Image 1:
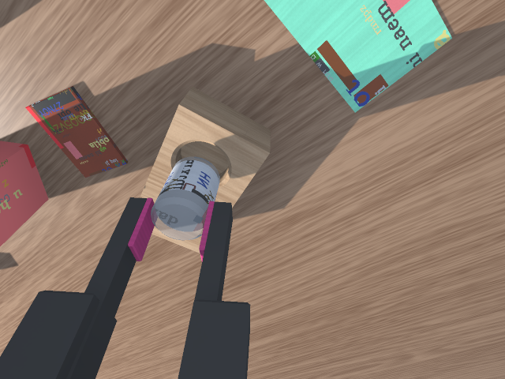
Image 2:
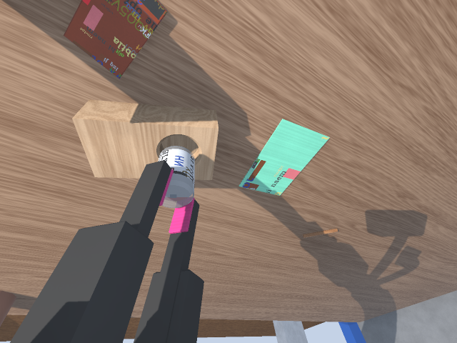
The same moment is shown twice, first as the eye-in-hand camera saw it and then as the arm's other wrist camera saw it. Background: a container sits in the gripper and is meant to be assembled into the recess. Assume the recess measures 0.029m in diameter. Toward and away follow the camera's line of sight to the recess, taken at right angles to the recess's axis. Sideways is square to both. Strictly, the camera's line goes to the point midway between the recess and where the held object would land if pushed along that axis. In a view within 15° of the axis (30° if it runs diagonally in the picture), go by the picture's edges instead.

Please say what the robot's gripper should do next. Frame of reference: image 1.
It's lined up and straight, so guide it straight in.
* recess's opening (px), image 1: (201, 167)
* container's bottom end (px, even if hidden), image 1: (197, 175)
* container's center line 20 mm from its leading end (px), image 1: (187, 198)
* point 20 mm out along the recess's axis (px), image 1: (192, 189)
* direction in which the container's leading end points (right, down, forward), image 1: [0.05, -0.59, 0.81]
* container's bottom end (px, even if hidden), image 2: (177, 158)
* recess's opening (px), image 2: (179, 153)
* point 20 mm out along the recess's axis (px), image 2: (177, 171)
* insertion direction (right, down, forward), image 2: [-0.11, -0.67, 0.73]
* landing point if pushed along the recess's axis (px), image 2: (178, 152)
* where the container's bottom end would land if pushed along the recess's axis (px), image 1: (199, 168)
